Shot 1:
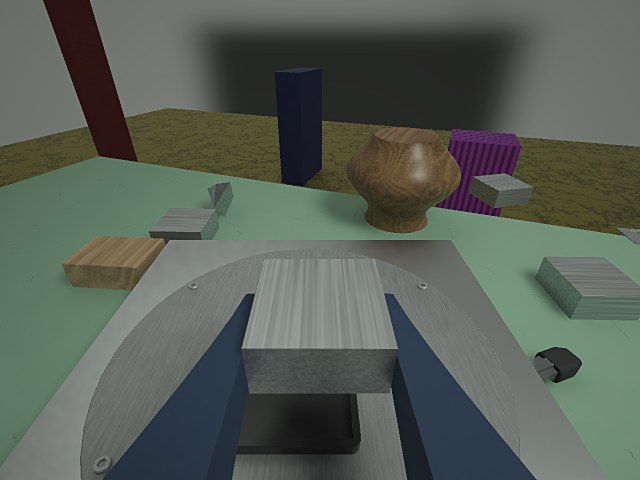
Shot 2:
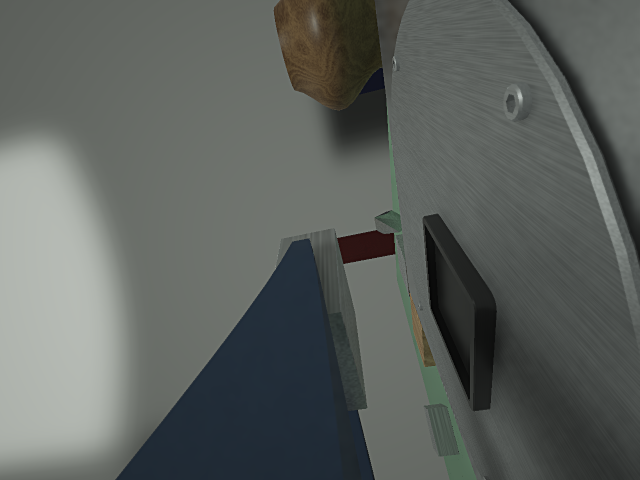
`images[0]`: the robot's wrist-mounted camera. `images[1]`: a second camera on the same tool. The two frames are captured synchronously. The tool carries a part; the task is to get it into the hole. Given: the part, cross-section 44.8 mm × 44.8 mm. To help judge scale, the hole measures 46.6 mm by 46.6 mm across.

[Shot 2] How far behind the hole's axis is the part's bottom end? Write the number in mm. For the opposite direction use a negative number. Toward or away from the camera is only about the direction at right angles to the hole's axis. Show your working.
Shot 2: leading end at x=350, y=312, hole at x=445, y=307
Shot 1: leading end at x=319, y=338, hole at x=296, y=383
Let g be the gap along the axis, d the offset away from shot 2's camera, and s the offset downward in shot 2
s ≈ -3.8 mm
In shot 2 it looks 31.8 mm out along the axis: 0.98 g + 0.2 d = 31.8
In shot 1 it looks 9.8 mm across the axis (right is positive): -0.62 d - 0.78 s = 9.8
Solving: g = 34.7 mm, d = -11.0 mm
Answer: -11.0
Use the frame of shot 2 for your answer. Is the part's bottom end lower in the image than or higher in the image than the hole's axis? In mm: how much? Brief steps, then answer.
Leading end at x=350, y=312, hole at x=445, y=307
Gap along the axis ≈ 34.6 mm
Pushed straight in, it lands at x=449, y=295
Its miss has a component of 11.0 px toward the top of the picture
Scale that way ≈ 2.89 px/mm
Offset = 11.0 / 2.89 = 3.8 mm
Answer: 3.8 mm higher
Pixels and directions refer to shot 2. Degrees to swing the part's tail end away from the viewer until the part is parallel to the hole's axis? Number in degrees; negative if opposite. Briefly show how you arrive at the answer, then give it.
If it were straight, the part would be seen about 94° from end-on
It's seen about 94° from end-on
Its tail end leans 94 - 94 = 0°
Answer: 0
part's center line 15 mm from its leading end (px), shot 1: x=319, y=309
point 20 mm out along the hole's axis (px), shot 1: x=294, y=353
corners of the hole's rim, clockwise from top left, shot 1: x=253, y=342, x=345, y=342, x=353, y=438, x=232, y=438
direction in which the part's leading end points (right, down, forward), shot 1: [0.00, 0.85, 0.52]
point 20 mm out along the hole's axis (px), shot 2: x=391, y=316
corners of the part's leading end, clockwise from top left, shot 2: x=334, y=227, x=355, y=312, x=367, y=408, x=341, y=311
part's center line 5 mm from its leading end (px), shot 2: x=336, y=314
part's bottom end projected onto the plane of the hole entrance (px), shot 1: x=319, y=394
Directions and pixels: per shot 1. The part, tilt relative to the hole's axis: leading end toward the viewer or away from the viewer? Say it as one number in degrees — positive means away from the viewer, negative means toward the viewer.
0
